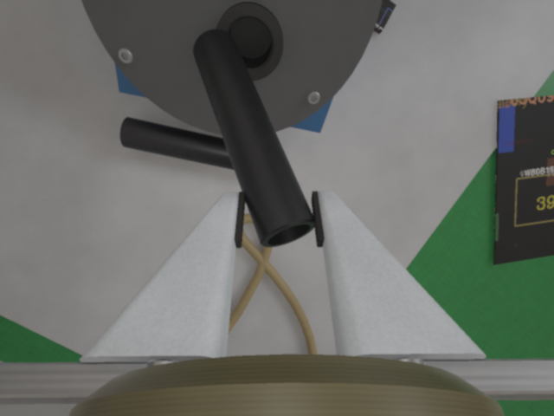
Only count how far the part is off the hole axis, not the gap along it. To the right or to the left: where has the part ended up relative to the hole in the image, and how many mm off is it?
To the left, 13.7 mm
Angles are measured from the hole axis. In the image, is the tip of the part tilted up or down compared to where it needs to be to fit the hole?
up
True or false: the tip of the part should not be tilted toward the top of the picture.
True
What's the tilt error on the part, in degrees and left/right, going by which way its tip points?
20° left
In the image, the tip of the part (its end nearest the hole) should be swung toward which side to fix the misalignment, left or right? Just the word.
right
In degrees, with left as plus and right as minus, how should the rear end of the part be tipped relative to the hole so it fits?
+20°
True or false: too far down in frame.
False
